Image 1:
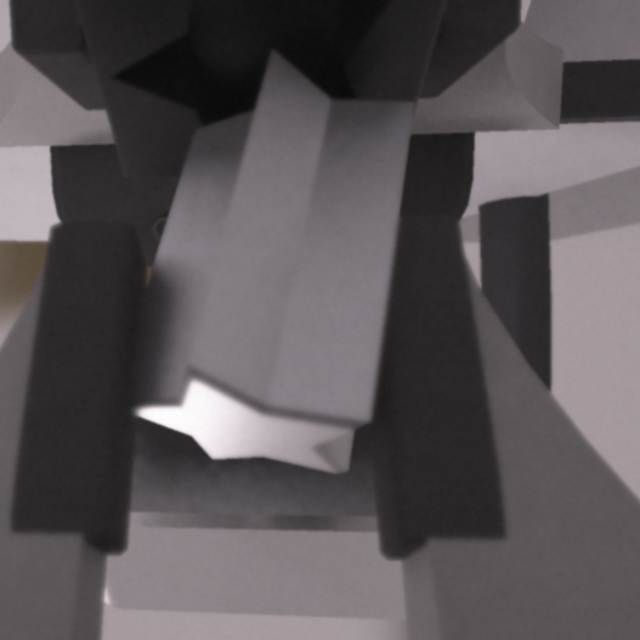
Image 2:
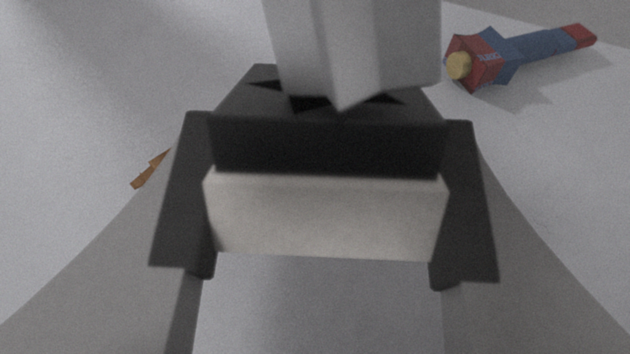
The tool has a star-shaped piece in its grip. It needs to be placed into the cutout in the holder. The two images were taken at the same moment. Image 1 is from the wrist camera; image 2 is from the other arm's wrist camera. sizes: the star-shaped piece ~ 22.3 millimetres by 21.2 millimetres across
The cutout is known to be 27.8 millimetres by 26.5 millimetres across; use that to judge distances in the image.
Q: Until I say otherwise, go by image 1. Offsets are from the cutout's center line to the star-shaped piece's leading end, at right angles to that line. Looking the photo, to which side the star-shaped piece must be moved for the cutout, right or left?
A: Left

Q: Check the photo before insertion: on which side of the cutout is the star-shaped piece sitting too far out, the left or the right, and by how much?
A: The right, 4 mm

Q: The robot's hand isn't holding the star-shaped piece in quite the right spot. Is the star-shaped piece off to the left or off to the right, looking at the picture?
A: It's off to the right.

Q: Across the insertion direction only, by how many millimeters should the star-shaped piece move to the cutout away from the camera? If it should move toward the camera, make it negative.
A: -7 mm

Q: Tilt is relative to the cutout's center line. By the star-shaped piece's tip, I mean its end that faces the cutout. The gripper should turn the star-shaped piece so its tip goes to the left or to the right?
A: So the tip goes to the left.
